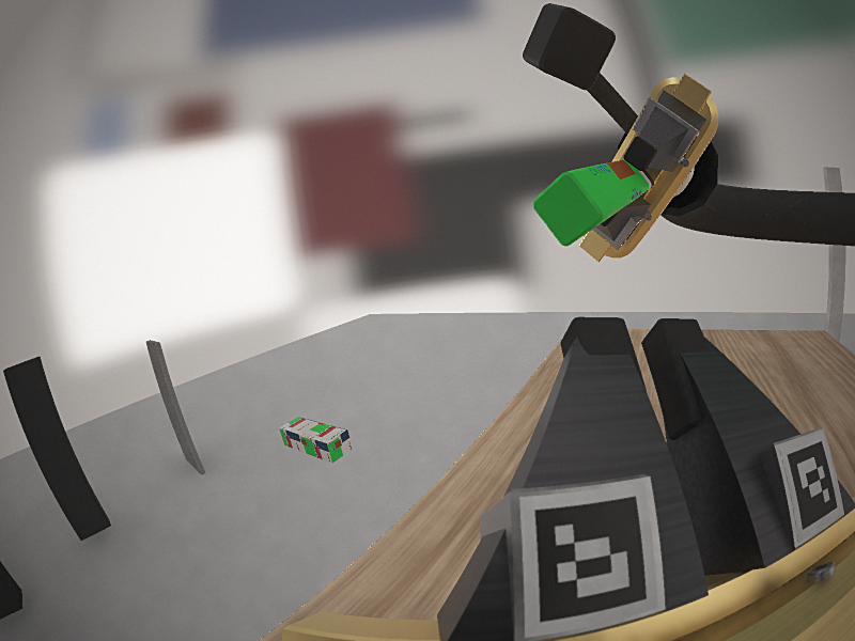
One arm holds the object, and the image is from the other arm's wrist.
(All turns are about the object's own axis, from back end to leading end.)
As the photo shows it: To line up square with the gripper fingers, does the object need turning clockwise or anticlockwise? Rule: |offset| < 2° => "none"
Anticlockwise
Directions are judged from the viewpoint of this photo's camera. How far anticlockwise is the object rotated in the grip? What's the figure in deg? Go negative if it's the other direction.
-17
